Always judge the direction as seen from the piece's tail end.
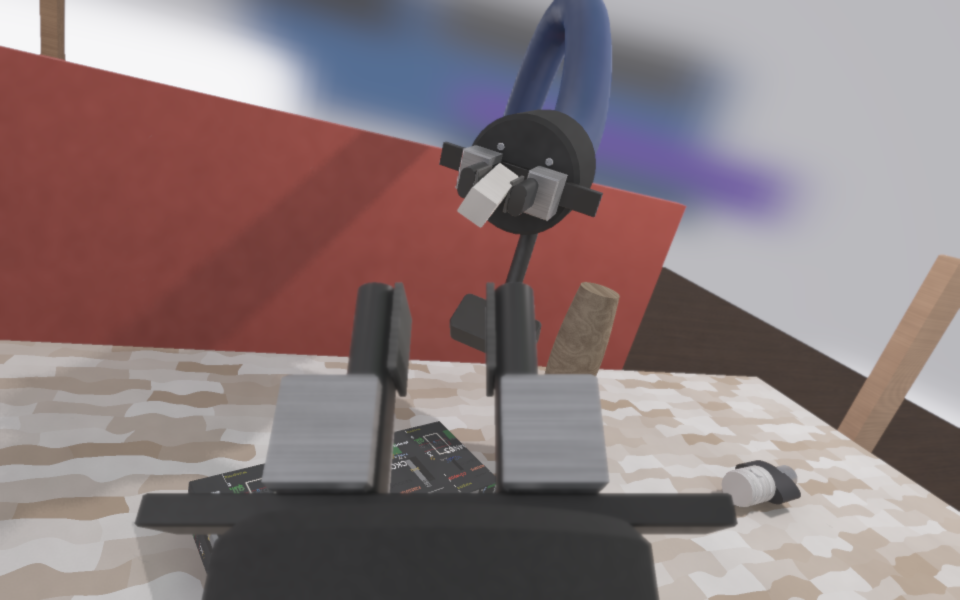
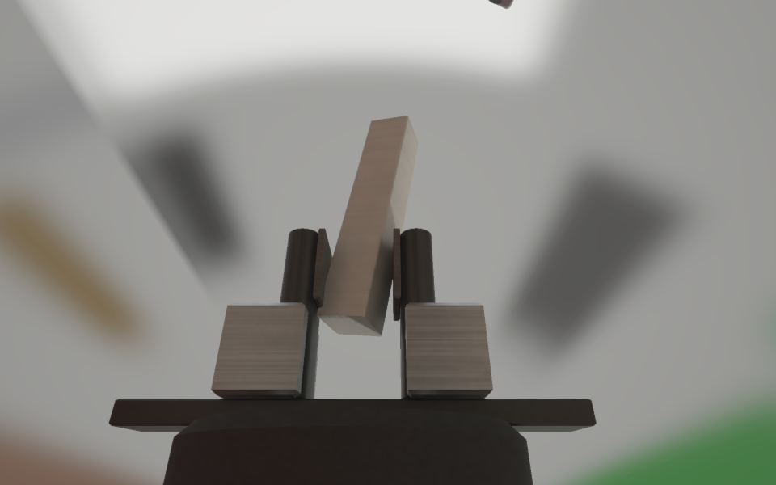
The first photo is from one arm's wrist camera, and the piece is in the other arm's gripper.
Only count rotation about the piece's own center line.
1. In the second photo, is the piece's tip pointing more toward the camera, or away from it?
Away
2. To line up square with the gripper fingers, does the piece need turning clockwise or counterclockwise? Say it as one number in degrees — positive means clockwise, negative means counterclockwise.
+19
